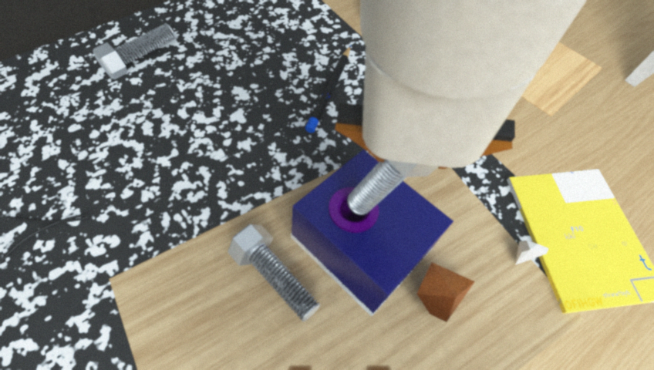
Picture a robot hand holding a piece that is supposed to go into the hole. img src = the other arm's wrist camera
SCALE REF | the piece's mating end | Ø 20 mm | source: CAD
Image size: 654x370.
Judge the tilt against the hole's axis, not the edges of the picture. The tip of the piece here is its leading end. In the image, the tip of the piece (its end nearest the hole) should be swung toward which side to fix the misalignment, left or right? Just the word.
right
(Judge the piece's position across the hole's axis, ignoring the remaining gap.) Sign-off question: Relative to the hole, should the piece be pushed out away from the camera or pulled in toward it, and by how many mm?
In toward the camera, 3 mm
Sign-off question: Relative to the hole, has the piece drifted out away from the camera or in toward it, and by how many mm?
Out away from the camera, 3 mm
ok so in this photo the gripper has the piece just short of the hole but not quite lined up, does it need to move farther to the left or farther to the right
farther to the left
